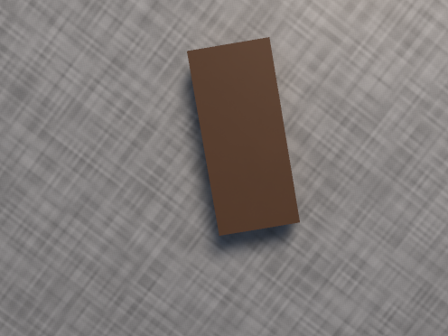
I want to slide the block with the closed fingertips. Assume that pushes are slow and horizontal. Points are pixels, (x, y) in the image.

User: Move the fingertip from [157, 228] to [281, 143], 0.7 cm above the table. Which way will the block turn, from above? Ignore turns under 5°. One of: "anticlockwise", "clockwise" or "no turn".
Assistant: anticlockwise
